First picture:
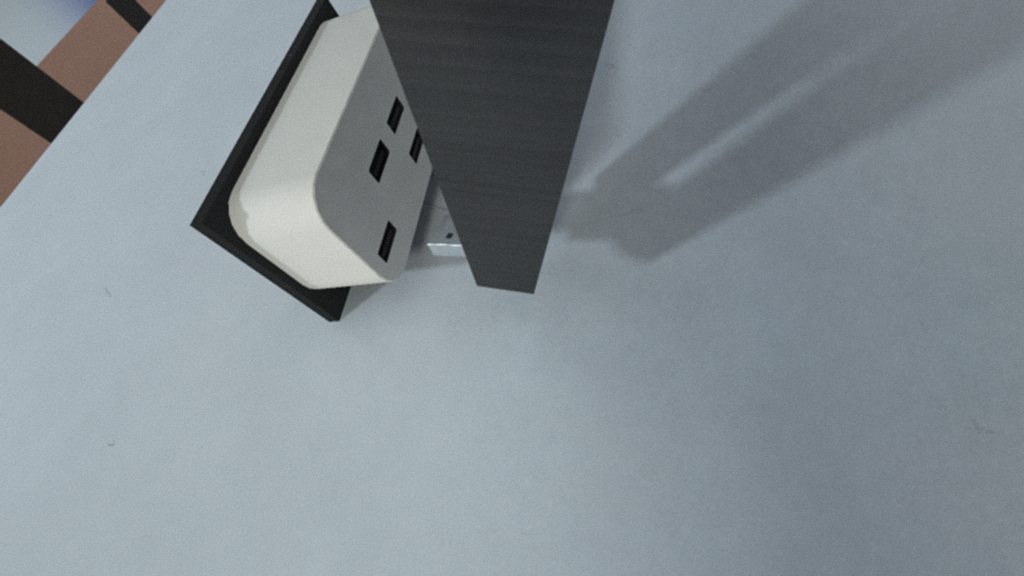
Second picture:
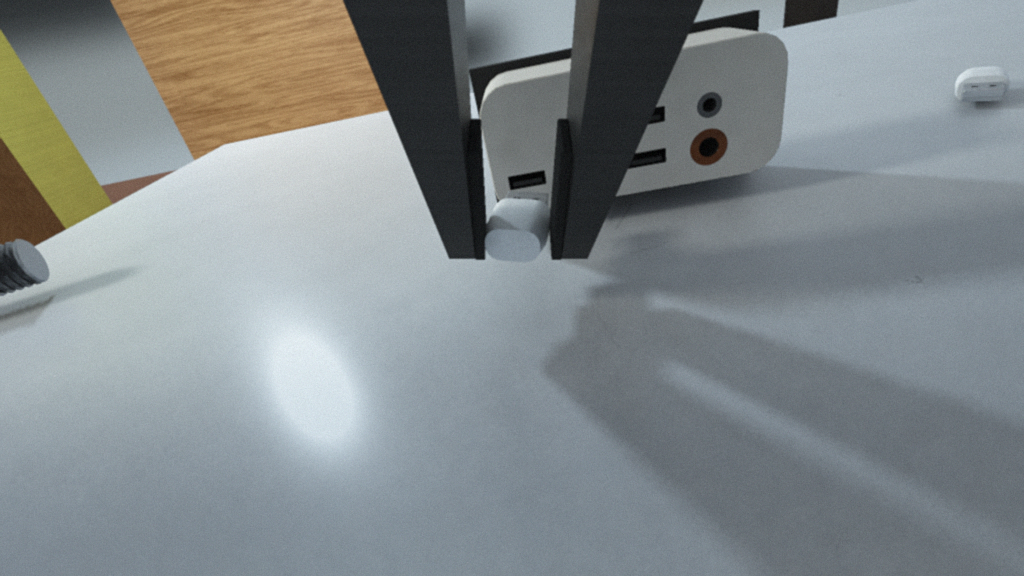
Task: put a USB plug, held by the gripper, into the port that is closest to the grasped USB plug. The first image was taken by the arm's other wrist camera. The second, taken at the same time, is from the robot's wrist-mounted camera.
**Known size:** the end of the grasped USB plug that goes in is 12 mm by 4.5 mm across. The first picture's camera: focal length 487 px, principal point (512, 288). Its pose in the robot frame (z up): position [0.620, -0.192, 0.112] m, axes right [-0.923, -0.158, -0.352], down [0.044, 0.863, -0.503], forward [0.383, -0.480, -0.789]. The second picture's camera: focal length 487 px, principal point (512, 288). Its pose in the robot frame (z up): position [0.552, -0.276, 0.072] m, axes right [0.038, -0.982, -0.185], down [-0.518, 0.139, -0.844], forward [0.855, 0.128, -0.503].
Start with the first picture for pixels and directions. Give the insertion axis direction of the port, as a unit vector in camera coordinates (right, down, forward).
[-0.93, 0.08, 0.36]

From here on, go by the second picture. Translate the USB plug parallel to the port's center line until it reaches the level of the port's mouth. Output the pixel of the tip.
(526, 180)

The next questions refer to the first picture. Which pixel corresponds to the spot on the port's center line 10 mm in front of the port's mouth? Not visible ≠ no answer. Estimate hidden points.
(417, 237)

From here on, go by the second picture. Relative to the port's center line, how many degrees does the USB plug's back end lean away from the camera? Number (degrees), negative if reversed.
1

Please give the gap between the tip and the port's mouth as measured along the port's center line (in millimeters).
17.2 mm

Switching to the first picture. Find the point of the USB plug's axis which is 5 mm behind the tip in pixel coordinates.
(454, 235)

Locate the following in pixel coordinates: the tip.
(439, 234)

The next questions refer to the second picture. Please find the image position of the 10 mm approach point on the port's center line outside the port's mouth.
(528, 190)

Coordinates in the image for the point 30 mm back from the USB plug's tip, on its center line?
(512, 245)

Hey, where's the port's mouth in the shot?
(527, 180)

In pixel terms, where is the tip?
(528, 198)

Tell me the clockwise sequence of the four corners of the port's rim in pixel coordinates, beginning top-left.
(507, 176), (544, 169), (546, 183), (510, 190)

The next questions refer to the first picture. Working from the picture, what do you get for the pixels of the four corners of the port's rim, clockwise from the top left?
(388, 219), (396, 229), (386, 263), (377, 254)

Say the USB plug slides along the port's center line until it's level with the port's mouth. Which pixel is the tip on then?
(387, 241)

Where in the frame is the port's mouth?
(387, 241)

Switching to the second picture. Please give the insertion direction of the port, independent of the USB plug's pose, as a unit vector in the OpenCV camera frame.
[0.00, -0.51, 0.86]

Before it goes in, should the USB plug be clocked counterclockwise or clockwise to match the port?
counterclockwise

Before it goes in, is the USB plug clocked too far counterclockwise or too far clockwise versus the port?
clockwise
